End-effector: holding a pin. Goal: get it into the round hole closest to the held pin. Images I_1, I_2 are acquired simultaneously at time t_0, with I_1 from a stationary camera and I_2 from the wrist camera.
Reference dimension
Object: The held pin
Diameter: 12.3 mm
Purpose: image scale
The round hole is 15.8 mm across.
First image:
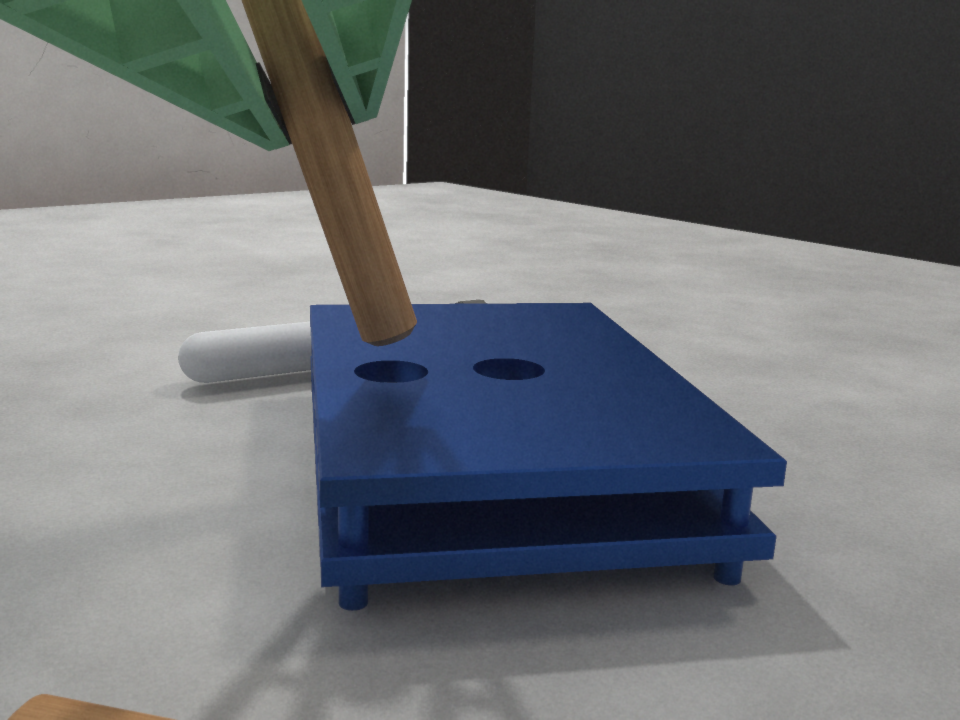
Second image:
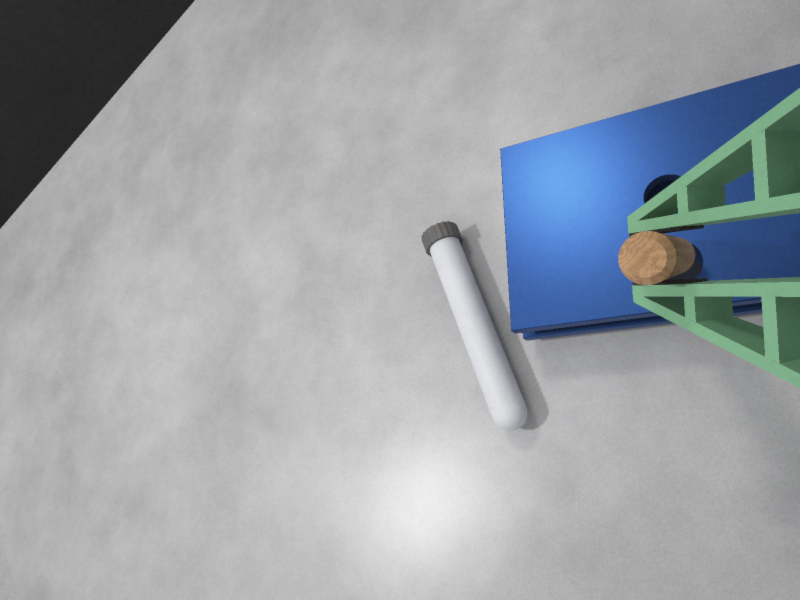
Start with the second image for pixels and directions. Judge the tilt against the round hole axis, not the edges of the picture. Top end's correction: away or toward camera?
away
